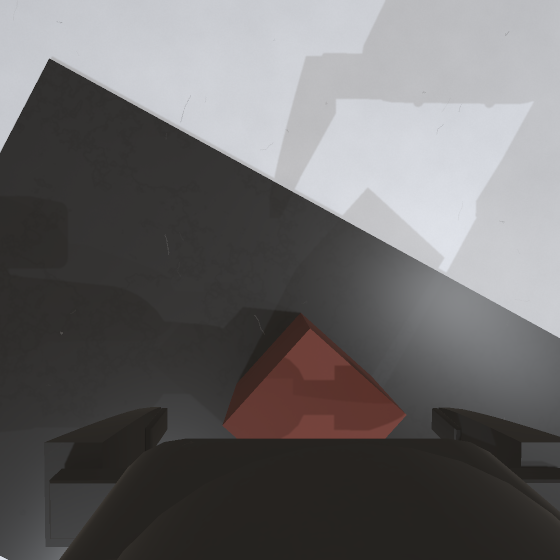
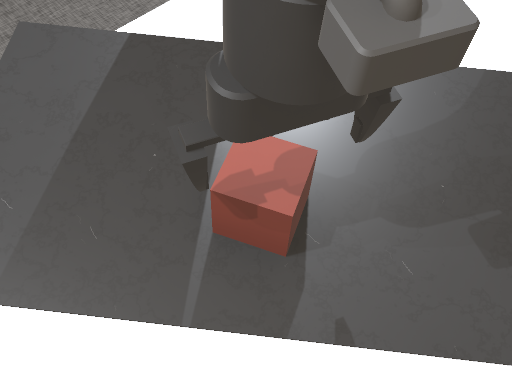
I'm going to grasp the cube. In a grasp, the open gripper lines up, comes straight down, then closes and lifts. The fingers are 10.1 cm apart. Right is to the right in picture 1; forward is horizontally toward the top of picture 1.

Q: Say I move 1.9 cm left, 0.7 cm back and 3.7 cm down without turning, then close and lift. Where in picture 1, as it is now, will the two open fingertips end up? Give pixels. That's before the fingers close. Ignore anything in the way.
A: [152, 400] and [359, 400]

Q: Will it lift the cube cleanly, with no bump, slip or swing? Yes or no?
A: No
